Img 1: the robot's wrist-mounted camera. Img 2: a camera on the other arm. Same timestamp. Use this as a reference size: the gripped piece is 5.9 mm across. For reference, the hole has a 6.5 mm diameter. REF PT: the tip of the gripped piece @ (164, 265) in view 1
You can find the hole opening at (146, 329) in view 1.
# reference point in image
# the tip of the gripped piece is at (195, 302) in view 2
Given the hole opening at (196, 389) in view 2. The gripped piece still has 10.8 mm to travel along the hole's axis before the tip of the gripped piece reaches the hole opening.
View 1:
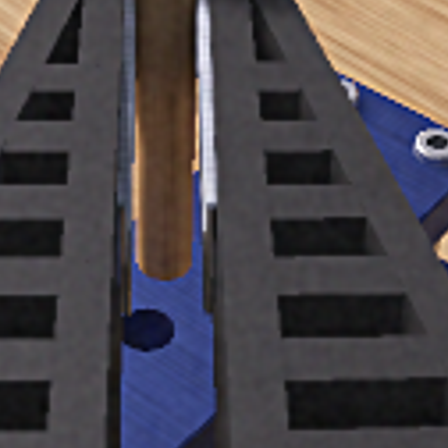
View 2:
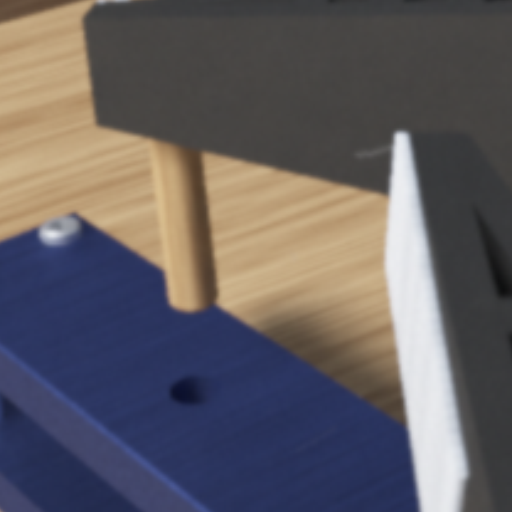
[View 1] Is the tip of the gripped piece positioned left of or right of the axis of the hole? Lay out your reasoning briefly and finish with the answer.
Tip at (164, 265), hole at (146, 329)
Gap along the axis ≈ 10.8 mm
Pushed straight in, it lands at (165, 332)
Its miss has a component of 18.9 px right
Scale that way ≈ 8.9 px/mm
Offset = 18.9 / 8.9 = 2.1 mm
=> right
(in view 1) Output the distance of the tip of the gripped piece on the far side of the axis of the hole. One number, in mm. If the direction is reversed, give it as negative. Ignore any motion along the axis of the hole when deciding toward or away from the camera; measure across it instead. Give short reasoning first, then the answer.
View 1: tip at (164, 265), hole at (146, 329)
View 2: tip at (195, 302), hole at (196, 389)
Let g be the gap along the axis, d the offset away from view 1's camera, and s the offset to the right in view 1
s ≈ 2.1 mm
In view 1 it looks 6.9 mm out along the axis: 0.66 g + 0.75 d - 0.01 s = 6.9
In view 2 it looks 1.1 mm across the axis (right is positive): -0.95 d + 0.32 s = 1.1
Solving: g = 11.0 mm, d = -0.5 mm
=> -0.5
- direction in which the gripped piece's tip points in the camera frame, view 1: [-0.02, 0.80, 0.60]
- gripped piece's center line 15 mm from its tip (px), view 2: (180, 188)
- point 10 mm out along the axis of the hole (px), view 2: (187, 317)
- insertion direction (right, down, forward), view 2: [0.10, 0.87, 0.48]
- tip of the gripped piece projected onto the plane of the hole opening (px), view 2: (204, 380)
